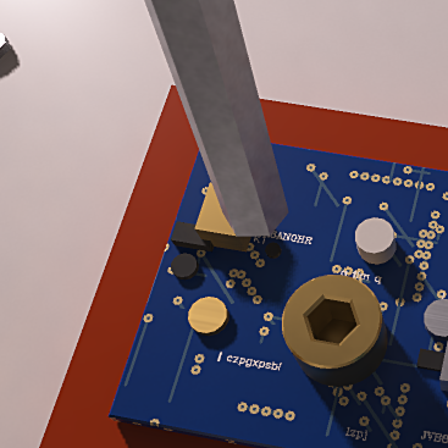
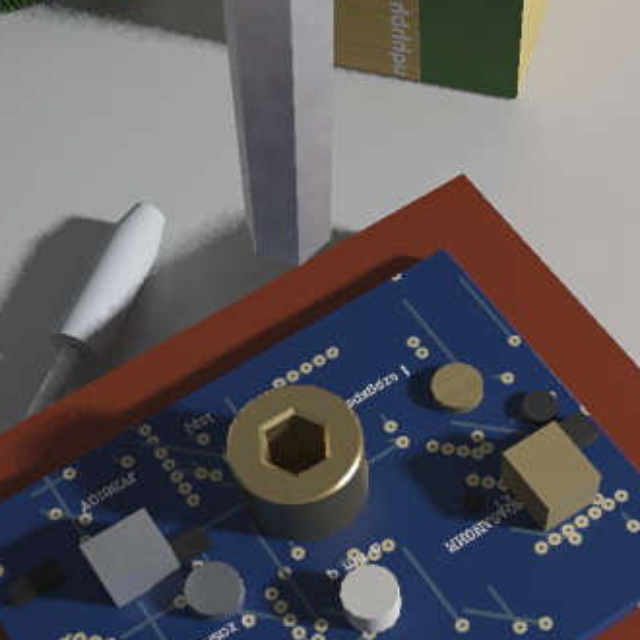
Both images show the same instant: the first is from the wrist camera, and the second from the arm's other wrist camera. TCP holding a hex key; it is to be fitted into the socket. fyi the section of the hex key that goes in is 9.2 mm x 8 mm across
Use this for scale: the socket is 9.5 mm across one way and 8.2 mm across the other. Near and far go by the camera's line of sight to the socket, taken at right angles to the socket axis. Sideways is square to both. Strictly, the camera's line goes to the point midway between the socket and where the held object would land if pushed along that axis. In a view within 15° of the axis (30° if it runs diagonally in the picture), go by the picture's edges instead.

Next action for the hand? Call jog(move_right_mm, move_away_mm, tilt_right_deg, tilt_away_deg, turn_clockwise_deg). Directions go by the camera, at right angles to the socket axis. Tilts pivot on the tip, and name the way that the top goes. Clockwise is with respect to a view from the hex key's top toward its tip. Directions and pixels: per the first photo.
jog(3.9, -2.7, -5, -8, 12)
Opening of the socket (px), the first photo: x=331, y=319
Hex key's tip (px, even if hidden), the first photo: x=256, y=215
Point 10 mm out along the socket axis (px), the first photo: x=322, y=299
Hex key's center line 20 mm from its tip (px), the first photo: x=224, y=112
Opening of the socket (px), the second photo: x=294, y=441
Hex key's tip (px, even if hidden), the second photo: x=288, y=231
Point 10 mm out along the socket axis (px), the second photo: x=285, y=402
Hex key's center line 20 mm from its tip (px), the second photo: x=282, y=108
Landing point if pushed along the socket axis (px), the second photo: x=323, y=423
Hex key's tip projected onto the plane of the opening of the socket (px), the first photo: x=306, y=316
